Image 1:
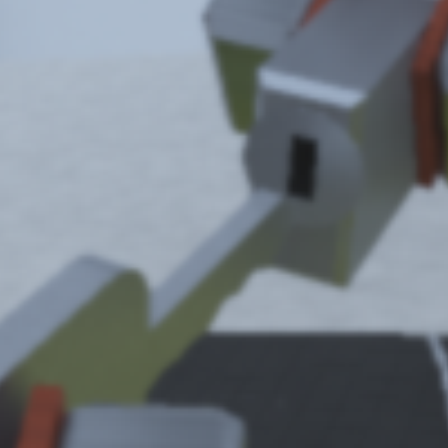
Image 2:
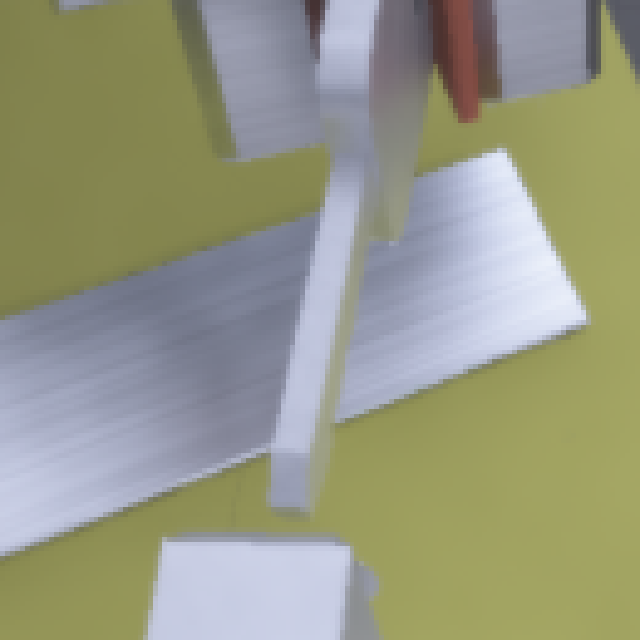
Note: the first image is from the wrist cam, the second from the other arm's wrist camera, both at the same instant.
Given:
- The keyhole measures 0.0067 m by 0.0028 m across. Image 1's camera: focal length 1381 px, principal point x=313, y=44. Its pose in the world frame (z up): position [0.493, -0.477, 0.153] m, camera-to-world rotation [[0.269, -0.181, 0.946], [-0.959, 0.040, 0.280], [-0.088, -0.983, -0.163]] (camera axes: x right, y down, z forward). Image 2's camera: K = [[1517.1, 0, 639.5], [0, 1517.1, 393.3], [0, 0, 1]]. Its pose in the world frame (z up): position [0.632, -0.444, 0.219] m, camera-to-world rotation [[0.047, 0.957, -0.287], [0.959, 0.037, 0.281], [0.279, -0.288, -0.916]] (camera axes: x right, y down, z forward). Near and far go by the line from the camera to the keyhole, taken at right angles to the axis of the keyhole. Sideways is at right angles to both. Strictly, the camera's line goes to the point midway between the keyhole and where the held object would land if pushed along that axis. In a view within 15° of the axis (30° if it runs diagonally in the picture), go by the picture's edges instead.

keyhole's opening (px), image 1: x=302, y=167
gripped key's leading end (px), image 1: x=283, y=208
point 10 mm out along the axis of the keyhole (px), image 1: x=261, y=217
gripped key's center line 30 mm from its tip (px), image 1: x=106, y=389
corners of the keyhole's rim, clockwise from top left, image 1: x=291, y=132, x=319, y=139, x=313, y=202, x=286, y=195
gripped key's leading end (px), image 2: x=290, y=513
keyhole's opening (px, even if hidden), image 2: x=280, y=578
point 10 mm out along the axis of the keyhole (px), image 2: x=299, y=437
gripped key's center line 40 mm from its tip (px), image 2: x=385, y=47
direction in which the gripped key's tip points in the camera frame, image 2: [-0.08, 0.88, -0.47]
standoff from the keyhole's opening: 5 mm
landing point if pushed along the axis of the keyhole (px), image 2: x=279, y=587
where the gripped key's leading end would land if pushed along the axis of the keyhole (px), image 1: x=304, y=183

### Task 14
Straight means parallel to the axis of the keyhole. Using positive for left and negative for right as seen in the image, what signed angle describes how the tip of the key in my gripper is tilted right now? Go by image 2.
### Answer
3°

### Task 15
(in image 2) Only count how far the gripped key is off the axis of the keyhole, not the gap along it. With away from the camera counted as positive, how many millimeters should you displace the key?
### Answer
-2 mm

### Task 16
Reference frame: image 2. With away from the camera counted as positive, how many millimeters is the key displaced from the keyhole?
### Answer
2 mm

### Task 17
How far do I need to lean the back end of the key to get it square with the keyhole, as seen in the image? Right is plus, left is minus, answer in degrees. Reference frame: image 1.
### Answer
3°

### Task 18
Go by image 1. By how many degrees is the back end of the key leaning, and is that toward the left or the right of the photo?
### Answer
3°, toward the left.
